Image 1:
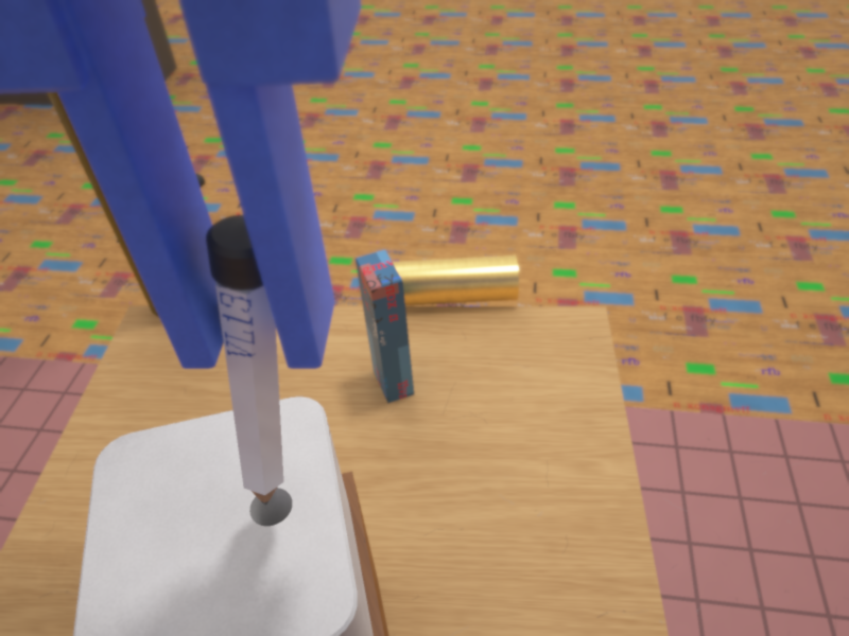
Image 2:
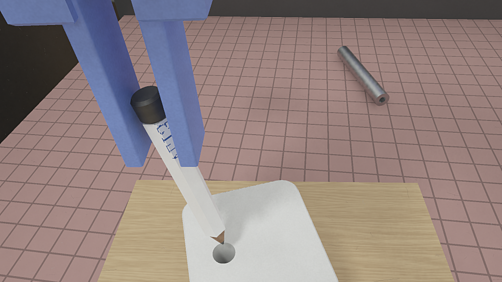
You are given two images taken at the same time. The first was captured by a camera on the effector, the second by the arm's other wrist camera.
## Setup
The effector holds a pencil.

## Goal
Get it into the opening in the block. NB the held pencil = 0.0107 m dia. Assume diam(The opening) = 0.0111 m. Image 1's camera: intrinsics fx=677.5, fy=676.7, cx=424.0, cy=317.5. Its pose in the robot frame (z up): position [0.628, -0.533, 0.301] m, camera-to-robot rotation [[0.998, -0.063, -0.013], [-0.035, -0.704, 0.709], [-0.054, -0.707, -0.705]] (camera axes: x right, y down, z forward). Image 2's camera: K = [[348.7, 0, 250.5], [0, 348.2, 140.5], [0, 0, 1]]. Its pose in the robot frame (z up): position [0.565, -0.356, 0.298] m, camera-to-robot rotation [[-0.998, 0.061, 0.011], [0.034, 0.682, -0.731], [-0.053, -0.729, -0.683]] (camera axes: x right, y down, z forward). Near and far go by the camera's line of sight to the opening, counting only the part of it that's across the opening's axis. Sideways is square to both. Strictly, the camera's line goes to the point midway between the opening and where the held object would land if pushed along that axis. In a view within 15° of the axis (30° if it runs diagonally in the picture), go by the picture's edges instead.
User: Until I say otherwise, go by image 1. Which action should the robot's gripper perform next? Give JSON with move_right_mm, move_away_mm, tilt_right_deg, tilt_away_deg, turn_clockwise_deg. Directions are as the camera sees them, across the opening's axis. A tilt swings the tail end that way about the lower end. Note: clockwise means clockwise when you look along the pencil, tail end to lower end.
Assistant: {"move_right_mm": 0.9, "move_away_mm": 1.7, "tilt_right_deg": -8, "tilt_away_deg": 6, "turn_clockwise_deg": 0}
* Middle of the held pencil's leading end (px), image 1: (265, 502)
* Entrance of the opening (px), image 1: (271, 506)
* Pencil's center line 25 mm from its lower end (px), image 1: (260, 448)
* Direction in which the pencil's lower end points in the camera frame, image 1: [-0.12, 0.69, 0.72]
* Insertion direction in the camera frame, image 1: [0.05, 0.71, 0.71]
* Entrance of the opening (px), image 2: (223, 252)
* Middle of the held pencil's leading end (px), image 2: (222, 243)
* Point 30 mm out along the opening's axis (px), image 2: (216, 216)
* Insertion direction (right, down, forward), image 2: [0.05, 0.73, 0.68]
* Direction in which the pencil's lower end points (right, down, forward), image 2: [0.23, 0.73, 0.65]
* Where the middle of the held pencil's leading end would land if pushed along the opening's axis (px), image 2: (224, 249)
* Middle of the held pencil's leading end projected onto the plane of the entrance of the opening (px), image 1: (270, 513)
